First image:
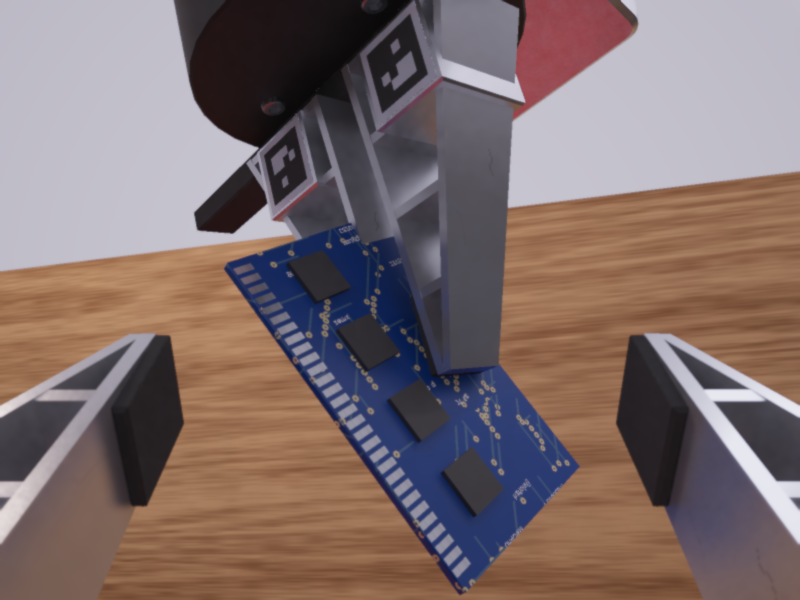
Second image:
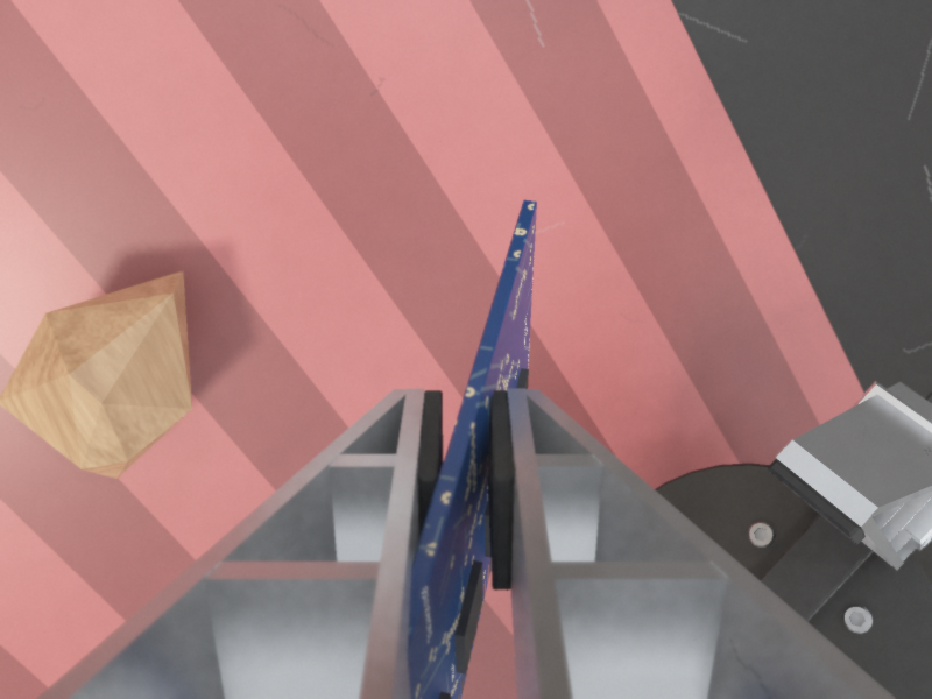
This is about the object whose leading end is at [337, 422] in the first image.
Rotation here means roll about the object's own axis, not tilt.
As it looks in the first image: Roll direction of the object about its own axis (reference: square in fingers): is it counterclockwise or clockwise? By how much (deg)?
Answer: Counterclockwise, 13 degrees

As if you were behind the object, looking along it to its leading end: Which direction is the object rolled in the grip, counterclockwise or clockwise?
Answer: Clockwise

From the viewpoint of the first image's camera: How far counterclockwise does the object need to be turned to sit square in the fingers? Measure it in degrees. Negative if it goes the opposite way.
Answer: -13

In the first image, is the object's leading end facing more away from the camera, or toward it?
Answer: Toward
